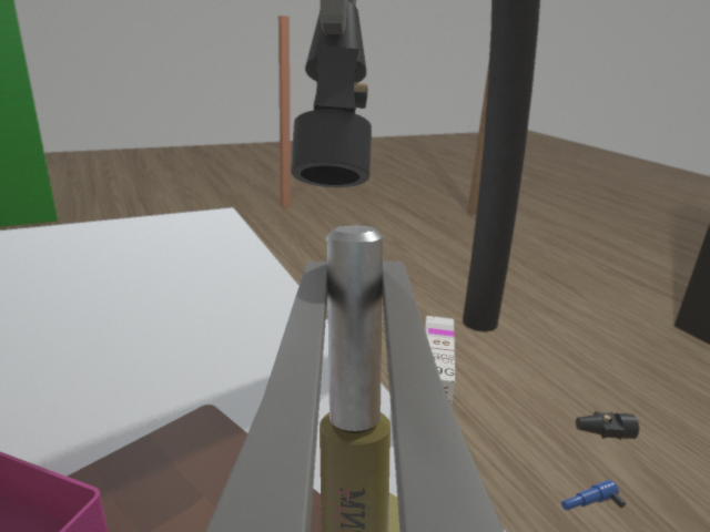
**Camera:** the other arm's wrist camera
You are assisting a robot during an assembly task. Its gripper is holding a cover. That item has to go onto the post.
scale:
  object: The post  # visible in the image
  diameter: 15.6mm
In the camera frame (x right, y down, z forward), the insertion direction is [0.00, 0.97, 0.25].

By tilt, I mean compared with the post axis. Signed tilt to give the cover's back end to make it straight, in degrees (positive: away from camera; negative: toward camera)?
-23.0°
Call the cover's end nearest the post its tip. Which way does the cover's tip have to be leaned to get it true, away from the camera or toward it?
Away
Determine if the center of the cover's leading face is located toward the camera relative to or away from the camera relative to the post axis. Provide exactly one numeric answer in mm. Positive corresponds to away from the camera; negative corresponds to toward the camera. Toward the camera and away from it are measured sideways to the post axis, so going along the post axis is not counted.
5.4
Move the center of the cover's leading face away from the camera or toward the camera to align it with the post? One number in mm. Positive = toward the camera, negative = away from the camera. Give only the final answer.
5.4
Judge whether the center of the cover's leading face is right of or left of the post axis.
left
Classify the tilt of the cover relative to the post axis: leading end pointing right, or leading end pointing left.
left
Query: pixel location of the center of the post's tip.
(354, 229)
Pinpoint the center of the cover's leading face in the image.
(330, 175)
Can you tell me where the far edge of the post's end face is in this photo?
(354, 225)
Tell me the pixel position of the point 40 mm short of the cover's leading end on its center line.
(337, 43)
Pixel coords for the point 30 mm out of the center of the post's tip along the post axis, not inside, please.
(354, 116)
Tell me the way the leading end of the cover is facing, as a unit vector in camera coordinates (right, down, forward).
[-0.05, 0.99, -0.15]
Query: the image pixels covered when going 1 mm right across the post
3.6
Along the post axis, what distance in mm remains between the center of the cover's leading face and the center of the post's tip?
14.2 mm
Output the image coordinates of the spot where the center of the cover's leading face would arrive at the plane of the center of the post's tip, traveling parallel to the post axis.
(330, 226)
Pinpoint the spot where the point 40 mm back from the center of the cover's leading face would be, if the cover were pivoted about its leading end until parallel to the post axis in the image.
(328, 20)
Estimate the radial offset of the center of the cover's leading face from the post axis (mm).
8.7 mm
